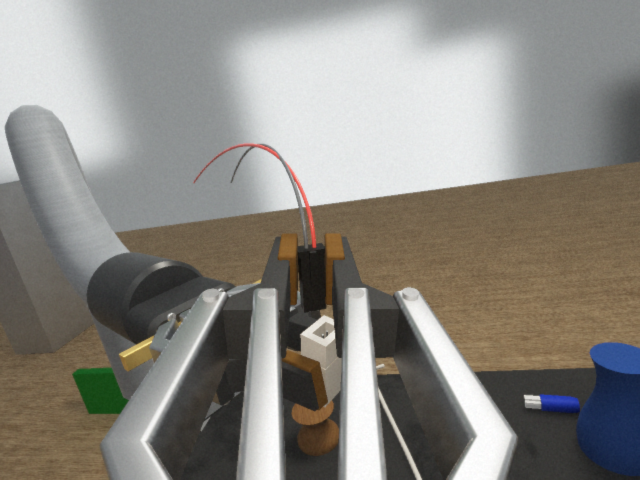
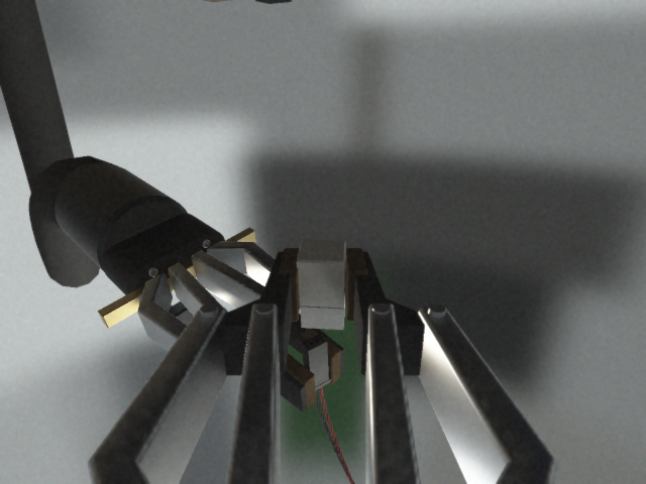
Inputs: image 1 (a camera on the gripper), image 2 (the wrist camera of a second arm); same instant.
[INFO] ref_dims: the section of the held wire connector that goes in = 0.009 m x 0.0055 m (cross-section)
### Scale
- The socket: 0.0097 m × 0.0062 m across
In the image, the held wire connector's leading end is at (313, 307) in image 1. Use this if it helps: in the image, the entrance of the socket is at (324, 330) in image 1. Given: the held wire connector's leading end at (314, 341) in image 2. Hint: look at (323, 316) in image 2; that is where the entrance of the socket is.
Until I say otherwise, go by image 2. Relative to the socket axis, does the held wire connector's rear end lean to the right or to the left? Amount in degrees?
right, 1 degree
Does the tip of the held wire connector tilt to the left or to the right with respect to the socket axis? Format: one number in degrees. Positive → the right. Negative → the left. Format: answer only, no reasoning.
-1
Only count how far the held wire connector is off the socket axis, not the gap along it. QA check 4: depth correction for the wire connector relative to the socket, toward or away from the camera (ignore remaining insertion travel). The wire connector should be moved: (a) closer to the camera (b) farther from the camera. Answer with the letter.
b
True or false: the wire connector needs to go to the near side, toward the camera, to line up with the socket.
False
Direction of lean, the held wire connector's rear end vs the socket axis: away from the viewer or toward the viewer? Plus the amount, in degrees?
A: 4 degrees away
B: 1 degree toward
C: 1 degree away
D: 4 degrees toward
D
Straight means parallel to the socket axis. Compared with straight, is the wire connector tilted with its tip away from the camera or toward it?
It's tilted with its tip away from the camera.
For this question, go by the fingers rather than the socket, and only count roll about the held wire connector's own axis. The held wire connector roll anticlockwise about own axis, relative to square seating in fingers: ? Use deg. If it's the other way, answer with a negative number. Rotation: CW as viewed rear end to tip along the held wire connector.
+15
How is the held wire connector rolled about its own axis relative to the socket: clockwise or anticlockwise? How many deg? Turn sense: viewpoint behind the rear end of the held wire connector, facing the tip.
clockwise, 38 degrees
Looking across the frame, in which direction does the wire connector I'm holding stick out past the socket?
To the left.
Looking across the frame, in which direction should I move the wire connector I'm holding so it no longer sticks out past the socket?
To the right.
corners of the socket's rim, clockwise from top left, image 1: (311, 333), (325, 321), (337, 327), (324, 339)
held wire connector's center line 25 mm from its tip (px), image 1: (310, 249)
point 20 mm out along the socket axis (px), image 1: (325, 288)
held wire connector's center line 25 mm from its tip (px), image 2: (317, 381)
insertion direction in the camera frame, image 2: [-0.02, -0.80, -0.60]
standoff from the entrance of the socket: 0.012 m
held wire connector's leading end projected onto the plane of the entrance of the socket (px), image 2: (313, 321)
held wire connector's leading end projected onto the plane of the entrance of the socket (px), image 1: (313, 332)
